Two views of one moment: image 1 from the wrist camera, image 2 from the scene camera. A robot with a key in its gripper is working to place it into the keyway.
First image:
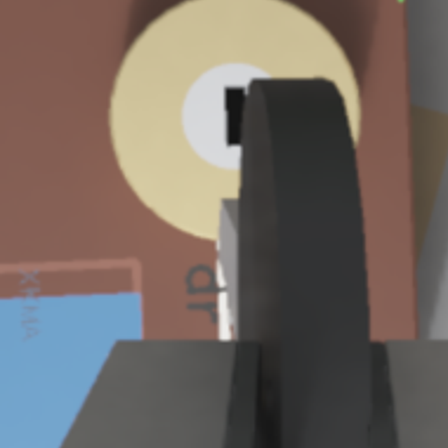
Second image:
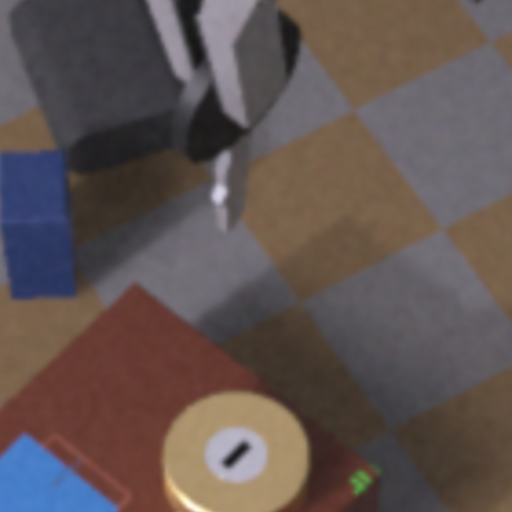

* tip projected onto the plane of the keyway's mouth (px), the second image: (228, 461)
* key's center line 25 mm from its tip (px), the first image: (261, 308)
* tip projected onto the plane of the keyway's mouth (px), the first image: (235, 135)
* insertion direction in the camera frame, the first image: [-0.05, -0.01, 1.00]
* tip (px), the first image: (234, 243)
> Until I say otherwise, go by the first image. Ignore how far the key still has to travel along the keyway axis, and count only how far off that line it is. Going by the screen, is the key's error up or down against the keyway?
The error is down on the screen.
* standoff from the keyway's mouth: 89 mm
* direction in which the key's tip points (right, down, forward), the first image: [-0.11, 0.00, 0.99]
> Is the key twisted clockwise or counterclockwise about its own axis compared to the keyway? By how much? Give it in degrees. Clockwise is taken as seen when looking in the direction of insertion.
2° clockwise
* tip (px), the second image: (225, 225)
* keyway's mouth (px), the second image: (236, 454)
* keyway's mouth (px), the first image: (235, 116)
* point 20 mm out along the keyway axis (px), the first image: (235, 129)
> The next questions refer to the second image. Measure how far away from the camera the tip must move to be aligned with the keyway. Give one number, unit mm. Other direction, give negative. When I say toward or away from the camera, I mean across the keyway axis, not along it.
+2
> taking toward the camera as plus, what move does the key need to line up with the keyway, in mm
-2 mm
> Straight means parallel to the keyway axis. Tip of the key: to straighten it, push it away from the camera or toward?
Toward
